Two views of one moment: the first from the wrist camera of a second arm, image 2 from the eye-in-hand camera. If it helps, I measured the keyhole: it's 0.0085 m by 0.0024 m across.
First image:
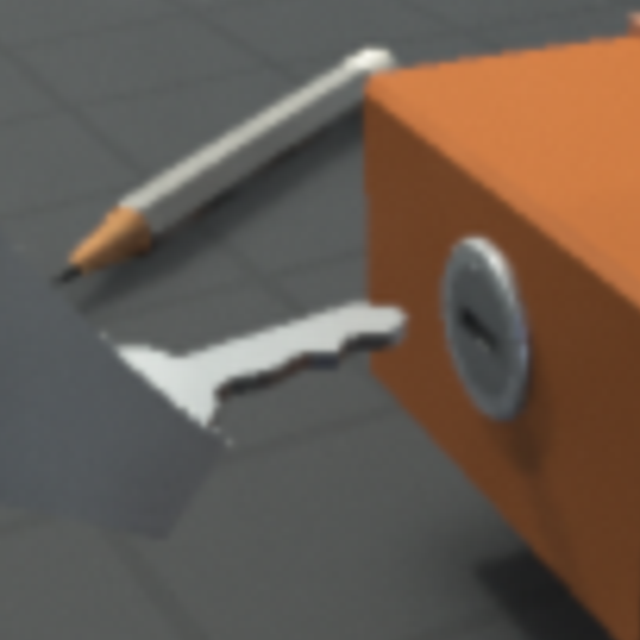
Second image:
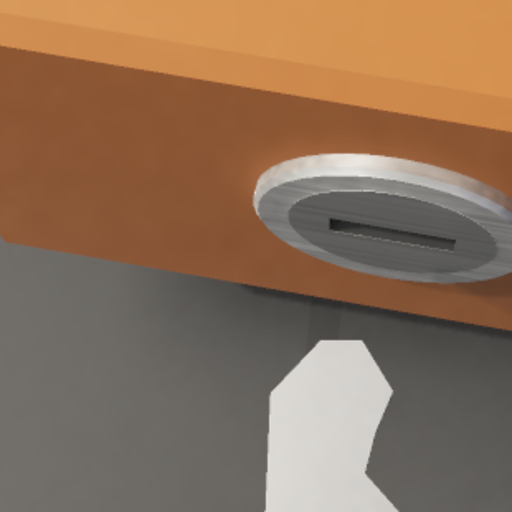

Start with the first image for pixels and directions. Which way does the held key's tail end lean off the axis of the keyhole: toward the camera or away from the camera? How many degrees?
Toward, 10°

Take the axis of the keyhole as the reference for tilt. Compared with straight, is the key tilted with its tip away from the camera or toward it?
It's tilted with its tip away from the camera.

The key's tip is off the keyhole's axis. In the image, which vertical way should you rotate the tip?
Down

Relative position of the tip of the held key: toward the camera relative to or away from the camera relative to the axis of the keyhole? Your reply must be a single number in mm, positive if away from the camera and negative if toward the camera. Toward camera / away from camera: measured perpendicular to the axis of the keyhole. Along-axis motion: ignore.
0

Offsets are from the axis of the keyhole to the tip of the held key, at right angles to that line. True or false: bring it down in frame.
True

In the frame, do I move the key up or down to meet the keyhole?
down

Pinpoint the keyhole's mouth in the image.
(480, 331)

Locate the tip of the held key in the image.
(399, 320)

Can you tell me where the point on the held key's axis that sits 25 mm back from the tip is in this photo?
(182, 390)

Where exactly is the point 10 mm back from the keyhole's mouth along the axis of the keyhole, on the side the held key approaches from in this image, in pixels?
(391, 351)

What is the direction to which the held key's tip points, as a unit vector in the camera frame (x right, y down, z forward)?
[0.75, -0.30, 0.59]

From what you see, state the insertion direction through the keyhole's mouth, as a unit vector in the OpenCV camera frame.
[0.86, -0.24, 0.46]

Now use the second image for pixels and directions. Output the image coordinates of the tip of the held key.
(341, 345)

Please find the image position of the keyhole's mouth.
(391, 234)

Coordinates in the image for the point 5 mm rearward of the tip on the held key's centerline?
(340, 432)

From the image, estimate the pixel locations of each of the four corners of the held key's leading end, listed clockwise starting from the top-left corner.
(320, 340), (361, 339), (361, 349), (321, 349)

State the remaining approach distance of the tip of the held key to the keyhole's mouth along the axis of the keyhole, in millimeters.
8 mm

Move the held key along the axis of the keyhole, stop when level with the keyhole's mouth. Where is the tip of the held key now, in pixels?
(365, 217)

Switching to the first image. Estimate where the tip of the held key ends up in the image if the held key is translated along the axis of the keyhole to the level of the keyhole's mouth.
(472, 304)
